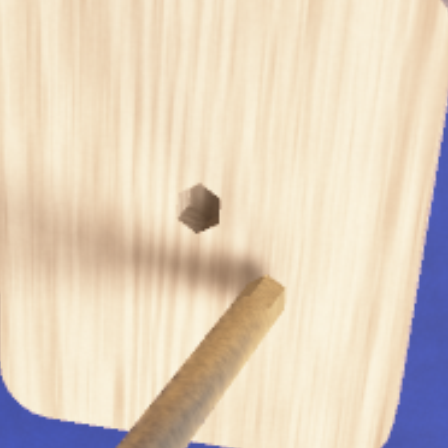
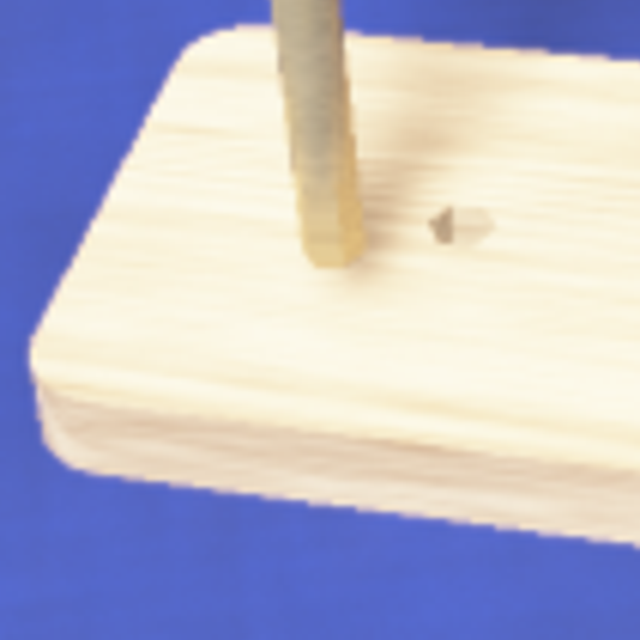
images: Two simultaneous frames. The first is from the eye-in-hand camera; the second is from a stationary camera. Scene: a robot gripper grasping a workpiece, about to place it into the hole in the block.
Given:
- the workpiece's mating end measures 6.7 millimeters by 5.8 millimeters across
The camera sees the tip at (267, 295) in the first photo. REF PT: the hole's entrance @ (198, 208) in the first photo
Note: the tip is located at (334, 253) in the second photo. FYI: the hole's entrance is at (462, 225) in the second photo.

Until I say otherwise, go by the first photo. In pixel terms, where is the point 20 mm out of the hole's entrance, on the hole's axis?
(165, 244)
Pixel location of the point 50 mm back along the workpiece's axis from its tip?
(160, 436)
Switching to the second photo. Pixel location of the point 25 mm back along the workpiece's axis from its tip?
(309, 34)
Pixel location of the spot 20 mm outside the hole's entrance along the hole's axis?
(454, 64)
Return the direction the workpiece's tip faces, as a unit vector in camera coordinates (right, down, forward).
[0.08, 0.81, 0.58]
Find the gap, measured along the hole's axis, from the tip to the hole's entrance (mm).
4.5 mm
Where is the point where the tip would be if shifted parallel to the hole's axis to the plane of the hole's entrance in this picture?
(336, 288)
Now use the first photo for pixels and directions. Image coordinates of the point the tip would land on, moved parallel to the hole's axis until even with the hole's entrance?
(272, 286)
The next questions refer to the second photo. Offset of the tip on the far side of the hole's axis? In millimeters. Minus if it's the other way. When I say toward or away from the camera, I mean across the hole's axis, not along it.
-9.2
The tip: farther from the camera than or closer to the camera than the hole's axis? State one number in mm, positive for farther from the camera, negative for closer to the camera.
-9.2
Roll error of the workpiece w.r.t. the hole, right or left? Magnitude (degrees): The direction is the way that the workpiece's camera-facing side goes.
right, 4°
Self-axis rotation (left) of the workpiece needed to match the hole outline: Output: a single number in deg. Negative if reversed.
4
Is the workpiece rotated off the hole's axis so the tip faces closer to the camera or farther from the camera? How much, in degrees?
closer, 5°
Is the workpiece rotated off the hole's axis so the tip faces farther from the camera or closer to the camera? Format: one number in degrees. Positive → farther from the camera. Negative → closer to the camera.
-5
